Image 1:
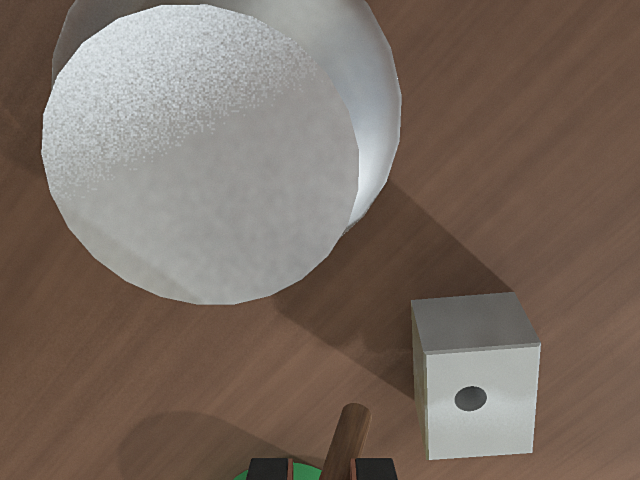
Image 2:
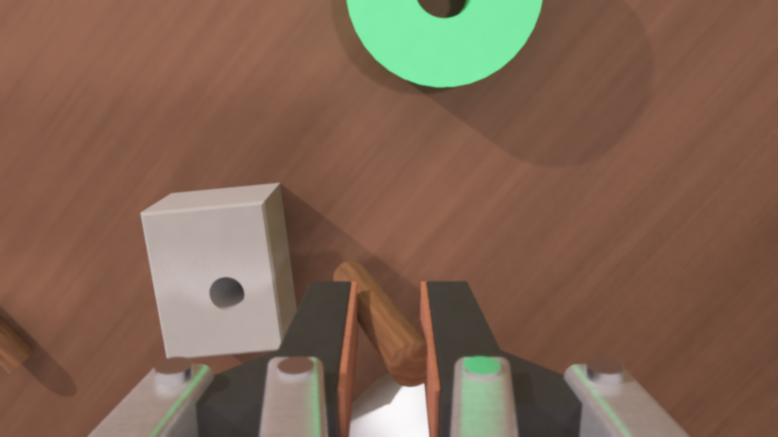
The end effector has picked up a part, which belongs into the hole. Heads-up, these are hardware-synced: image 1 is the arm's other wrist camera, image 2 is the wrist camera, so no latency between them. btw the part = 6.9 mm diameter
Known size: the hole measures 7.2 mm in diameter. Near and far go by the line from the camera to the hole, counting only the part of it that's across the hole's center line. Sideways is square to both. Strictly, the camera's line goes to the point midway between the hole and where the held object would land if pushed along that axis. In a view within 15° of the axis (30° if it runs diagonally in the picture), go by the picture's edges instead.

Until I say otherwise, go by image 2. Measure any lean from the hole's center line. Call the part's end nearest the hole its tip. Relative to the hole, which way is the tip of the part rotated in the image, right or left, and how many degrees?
Left, 13 degrees
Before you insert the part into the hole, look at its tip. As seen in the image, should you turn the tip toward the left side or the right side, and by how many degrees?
The right side, 13 degrees
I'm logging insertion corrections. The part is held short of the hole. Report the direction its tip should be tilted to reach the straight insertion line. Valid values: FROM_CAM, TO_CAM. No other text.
TO_CAM
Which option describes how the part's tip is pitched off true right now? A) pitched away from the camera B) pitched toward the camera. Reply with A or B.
A
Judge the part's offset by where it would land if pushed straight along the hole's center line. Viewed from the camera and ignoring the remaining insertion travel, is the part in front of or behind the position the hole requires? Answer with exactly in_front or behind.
in_front
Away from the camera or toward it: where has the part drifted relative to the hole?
Toward it
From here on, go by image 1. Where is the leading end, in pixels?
(356, 415)
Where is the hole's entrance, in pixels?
(470, 398)
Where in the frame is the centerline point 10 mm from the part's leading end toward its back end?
(346, 447)
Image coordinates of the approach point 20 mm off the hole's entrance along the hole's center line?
(492, 469)
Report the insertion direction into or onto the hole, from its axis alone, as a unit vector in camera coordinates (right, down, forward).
[0.00, -0.45, 0.89]
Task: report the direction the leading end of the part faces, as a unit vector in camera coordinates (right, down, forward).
[0.26, -0.45, 0.86]
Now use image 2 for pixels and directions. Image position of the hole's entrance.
(226, 293)
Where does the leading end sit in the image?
(350, 277)
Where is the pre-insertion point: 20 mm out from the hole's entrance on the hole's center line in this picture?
(201, 331)
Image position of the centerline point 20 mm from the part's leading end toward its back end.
(373, 310)
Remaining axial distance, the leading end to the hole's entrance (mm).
1 mm
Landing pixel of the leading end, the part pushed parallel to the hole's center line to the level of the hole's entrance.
(350, 275)
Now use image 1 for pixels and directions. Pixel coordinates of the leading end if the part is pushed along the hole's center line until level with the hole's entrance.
(356, 411)
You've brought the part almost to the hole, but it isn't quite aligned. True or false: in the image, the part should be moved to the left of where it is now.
False
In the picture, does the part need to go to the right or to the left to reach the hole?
It needs to go to the right.
